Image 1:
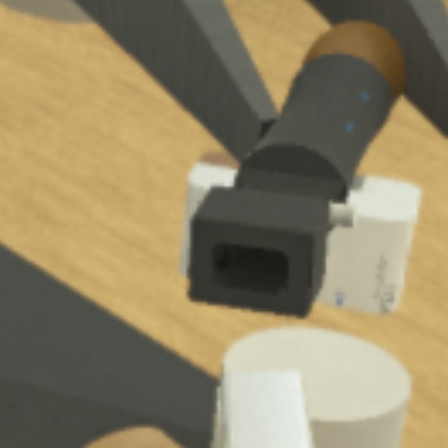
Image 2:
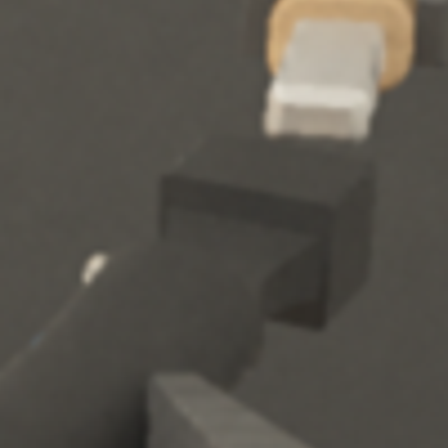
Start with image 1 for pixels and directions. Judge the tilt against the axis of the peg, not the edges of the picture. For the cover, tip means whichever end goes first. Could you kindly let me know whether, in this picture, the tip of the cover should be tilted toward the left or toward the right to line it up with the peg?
The tip should be tilted toward the right.

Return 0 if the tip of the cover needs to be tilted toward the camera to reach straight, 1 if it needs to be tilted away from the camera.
1

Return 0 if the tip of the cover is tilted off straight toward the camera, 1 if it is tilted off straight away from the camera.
0
